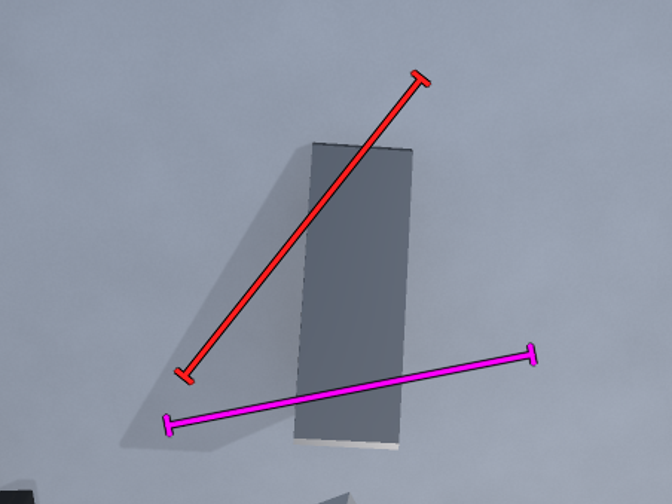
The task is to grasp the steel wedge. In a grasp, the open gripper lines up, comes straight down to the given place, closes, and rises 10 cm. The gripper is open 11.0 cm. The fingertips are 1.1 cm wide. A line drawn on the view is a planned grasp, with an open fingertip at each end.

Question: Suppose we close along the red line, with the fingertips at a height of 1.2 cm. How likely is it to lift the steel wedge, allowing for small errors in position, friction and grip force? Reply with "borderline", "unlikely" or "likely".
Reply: unlikely
